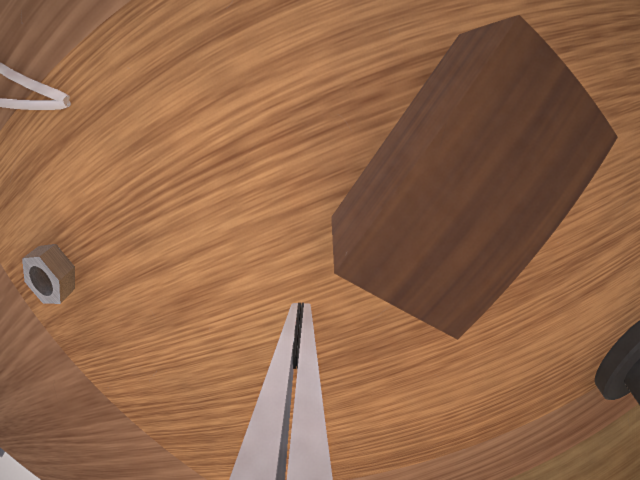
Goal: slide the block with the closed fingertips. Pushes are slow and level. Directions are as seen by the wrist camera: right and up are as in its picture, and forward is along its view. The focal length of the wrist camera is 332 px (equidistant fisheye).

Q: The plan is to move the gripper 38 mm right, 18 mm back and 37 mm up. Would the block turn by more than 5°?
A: No.

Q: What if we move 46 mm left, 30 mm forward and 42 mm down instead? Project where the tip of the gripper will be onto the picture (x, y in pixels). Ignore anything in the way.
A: (230, 362)
